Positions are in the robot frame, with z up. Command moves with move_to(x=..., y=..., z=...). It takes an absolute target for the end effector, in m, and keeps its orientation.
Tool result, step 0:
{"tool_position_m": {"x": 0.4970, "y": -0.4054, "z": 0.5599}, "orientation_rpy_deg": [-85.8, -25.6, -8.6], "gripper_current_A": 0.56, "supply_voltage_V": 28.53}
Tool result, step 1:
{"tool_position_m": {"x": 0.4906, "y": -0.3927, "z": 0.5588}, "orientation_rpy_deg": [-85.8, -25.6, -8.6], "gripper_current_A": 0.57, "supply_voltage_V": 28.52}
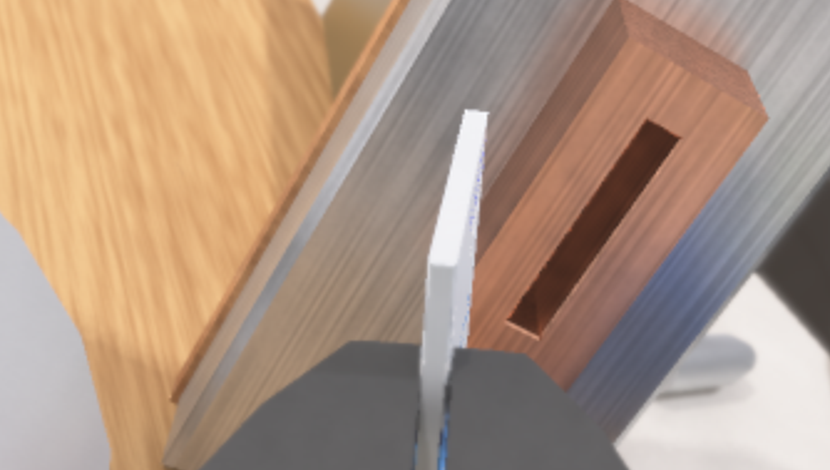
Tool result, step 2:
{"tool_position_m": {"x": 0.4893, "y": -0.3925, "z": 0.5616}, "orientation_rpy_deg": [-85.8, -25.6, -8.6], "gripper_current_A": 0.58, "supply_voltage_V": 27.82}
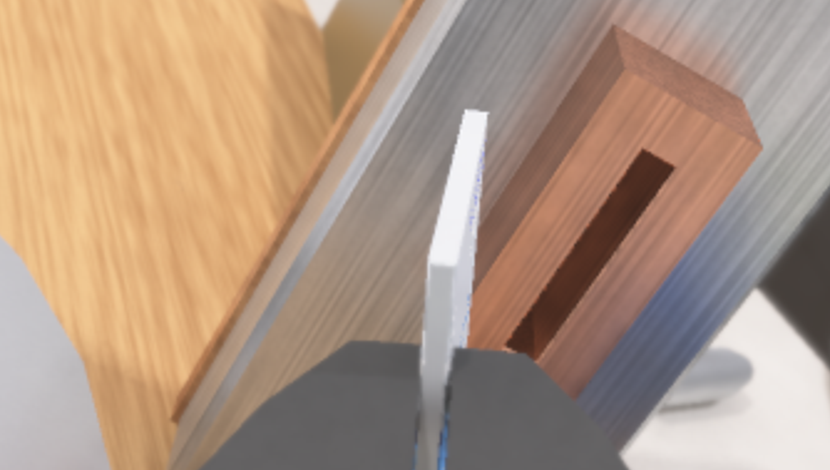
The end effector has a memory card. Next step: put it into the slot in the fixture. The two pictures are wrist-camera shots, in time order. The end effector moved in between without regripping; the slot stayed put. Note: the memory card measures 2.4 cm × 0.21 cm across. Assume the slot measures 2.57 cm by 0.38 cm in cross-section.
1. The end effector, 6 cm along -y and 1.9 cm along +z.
move_to(x=0.4893, y=-0.4525, z=0.5806)
